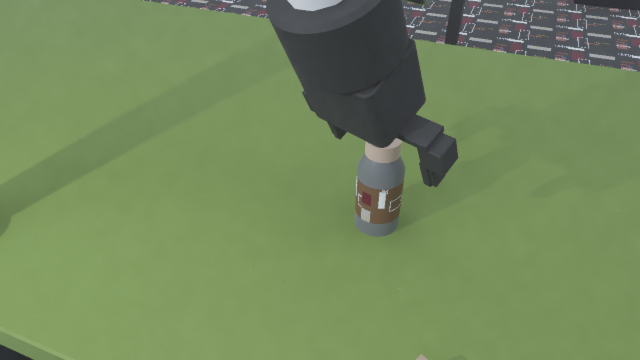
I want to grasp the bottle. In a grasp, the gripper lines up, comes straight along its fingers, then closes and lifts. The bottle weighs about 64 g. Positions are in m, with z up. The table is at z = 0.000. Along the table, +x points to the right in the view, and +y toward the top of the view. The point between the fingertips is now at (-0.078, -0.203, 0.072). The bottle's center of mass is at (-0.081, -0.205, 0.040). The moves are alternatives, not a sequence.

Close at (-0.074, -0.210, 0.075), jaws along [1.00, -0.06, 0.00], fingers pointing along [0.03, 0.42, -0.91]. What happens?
It's held firmly, and lifts cleanly.

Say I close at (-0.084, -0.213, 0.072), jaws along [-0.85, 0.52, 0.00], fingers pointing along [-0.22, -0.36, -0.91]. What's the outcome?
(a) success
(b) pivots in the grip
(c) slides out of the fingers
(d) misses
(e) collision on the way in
a

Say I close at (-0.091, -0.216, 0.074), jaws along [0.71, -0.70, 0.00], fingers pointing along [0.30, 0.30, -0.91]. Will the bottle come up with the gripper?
No

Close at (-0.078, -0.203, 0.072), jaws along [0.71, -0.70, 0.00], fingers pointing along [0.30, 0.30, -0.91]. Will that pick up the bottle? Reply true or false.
true

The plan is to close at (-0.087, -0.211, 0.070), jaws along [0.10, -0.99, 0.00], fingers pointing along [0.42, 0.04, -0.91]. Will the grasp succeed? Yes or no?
Yes

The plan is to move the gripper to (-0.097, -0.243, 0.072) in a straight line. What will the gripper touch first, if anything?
Nothing

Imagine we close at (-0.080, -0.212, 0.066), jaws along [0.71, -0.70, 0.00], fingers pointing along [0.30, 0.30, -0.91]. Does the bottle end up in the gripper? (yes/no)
yes

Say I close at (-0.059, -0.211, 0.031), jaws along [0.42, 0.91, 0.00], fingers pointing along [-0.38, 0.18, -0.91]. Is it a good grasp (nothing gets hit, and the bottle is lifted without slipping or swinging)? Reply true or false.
false

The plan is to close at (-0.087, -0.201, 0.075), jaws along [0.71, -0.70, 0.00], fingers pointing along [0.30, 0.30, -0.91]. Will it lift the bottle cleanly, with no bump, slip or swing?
Yes
